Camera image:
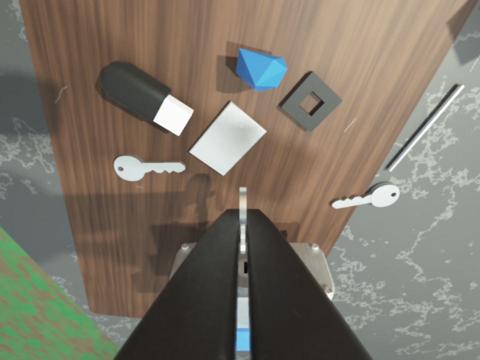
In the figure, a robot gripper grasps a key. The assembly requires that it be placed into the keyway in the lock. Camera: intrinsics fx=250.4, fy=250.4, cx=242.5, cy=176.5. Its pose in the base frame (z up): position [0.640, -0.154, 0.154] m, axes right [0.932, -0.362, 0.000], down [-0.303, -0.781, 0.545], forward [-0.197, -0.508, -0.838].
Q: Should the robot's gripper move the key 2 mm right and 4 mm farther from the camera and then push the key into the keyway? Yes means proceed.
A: No. That move goes the wrong way. Move the key 2 mm right and 4 mm closer to the camera. Then slide it straight in.
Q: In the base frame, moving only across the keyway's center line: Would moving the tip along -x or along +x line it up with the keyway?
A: +x
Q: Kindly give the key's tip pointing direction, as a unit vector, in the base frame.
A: [-0.36, -0.93, 0.00]
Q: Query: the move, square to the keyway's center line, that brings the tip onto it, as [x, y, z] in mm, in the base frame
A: [2.2, -0.9, 3.6]
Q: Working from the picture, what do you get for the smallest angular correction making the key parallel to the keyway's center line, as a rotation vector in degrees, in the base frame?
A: [0, 0, 0]
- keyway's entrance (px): (246, 267)
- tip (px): (243, 252)
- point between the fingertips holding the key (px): (243, 211)
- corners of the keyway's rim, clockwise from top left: (244, 261), (248, 261), (249, 273), (244, 273)
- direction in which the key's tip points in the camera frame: [0.00, 0.84, 0.55]
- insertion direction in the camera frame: [0.00, 0.84, 0.55]
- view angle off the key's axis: 40°
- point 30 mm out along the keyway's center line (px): (246, 235)
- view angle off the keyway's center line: 37°
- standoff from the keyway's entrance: 11 mm
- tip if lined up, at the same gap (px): (246, 256)
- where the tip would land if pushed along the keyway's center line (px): (243, 263)
